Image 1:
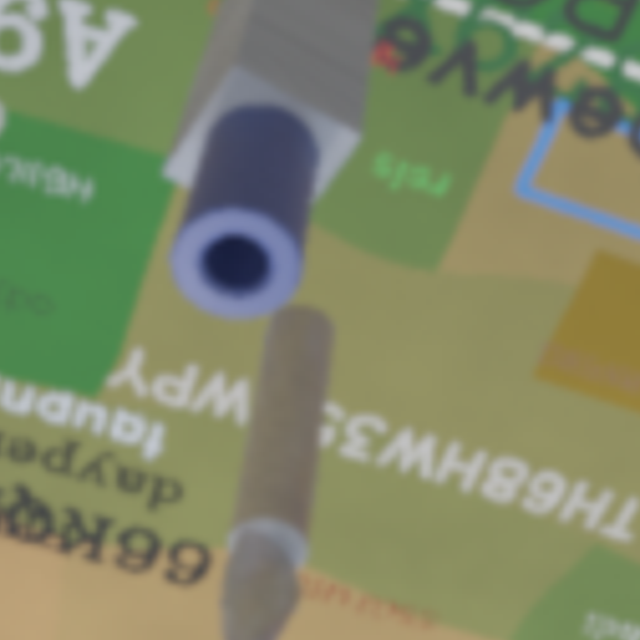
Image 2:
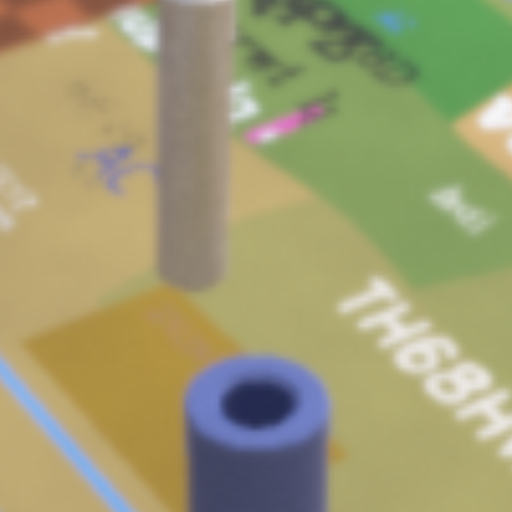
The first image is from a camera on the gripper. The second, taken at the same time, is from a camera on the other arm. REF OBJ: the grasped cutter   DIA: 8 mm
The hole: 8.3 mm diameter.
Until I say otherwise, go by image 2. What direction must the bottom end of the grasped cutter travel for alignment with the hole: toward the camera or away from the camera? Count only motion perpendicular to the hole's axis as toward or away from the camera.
toward
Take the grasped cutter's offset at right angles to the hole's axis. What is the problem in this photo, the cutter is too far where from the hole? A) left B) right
A
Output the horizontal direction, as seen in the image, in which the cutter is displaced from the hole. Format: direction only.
left
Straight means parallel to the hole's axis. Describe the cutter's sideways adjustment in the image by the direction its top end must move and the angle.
Left, 2°
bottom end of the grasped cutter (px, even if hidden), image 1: [301, 328]
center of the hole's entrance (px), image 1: [235, 265]
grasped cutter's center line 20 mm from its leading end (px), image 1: [284, 439]
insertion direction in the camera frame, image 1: [0.03, -0.74, 0.68]
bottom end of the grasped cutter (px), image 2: [191, 274]
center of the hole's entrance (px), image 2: [256, 399]
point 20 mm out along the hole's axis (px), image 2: [255, 257]
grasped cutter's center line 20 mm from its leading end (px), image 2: [194, 122]
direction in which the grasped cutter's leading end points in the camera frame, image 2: [0.01, 0.84, 0.55]
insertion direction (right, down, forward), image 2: [0.05, 0.82, 0.57]
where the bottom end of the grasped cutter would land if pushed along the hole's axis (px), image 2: [193, 365]
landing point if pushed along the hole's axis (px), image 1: [310, 268]
